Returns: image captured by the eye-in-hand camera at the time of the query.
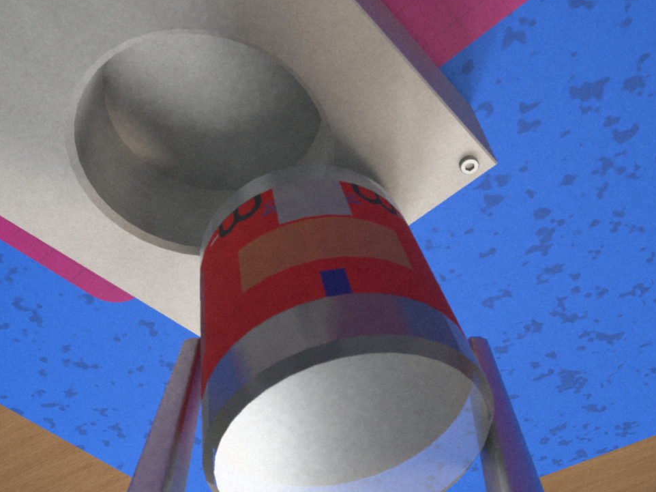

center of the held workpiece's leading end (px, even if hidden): [305, 252]
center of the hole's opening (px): [203, 157]
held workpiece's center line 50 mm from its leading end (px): [344, 405]
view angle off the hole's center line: 33°
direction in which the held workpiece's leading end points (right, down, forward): [-0.20, -0.55, 0.81]
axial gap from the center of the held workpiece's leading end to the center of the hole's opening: 10.2 mm
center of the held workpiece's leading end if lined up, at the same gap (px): [198, 181]
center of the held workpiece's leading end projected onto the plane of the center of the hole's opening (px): [305, 228]
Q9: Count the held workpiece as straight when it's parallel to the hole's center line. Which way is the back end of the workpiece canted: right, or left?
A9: It's canted right.
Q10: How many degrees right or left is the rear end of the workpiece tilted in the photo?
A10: 7° right.
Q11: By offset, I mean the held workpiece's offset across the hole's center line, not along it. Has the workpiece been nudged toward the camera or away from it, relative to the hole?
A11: Away from it
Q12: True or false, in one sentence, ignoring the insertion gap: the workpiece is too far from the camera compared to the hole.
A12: True, it is too far from the camera.
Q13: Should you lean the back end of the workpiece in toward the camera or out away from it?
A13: away
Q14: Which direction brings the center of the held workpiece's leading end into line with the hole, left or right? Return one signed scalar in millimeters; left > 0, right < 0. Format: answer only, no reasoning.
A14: 27.0
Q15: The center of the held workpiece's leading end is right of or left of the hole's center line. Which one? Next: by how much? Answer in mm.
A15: right, 27.0 mm
